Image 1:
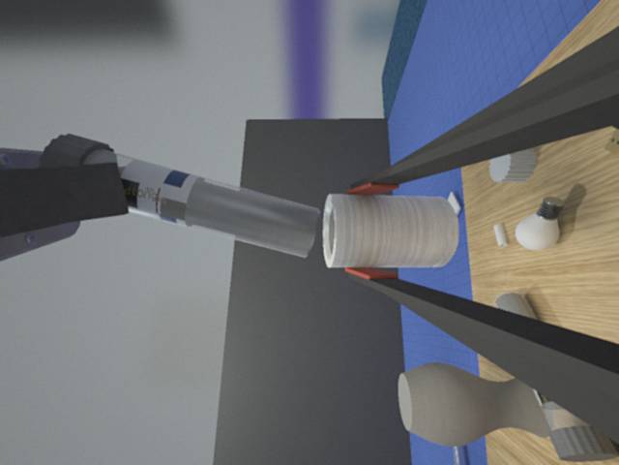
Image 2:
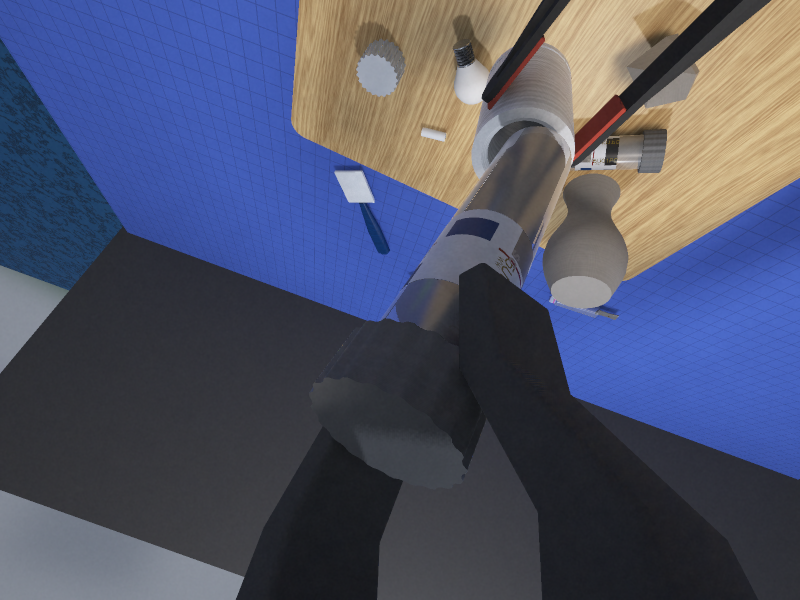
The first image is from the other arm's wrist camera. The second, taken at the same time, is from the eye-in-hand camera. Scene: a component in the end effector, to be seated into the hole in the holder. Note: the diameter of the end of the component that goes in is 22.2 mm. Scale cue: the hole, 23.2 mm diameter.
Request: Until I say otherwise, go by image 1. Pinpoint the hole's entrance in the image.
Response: [328, 230]
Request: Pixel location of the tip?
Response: [313, 233]
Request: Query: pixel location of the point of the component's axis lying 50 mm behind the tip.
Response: [200, 203]
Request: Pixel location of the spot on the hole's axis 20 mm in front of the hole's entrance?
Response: [285, 230]
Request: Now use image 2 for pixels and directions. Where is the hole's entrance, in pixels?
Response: [521, 156]
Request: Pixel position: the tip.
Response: [535, 160]
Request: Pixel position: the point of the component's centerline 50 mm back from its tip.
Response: [488, 245]
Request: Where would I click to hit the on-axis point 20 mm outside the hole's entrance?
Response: [518, 191]
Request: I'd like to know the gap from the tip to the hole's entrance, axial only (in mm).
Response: 8.0 mm
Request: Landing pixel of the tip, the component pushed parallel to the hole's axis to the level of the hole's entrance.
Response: [536, 146]
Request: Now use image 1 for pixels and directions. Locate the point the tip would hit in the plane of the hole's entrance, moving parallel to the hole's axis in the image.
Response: [331, 233]
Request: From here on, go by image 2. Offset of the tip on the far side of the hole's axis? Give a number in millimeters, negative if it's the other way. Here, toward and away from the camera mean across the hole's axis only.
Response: -3.4
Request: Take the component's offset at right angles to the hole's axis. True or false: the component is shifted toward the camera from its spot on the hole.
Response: True
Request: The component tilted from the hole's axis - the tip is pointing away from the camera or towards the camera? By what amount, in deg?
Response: away, 8.5°
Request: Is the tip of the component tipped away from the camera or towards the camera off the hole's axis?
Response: away
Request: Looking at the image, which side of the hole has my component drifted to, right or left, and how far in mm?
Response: Right, 4.5 mm
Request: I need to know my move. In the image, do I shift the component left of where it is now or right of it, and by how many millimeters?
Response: Left of it, 4.5 mm
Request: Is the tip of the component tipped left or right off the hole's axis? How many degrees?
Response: right, 11.7°
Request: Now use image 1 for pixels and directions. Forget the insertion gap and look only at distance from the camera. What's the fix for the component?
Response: Move it away from the camera.
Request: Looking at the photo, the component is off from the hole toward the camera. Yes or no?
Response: Yes
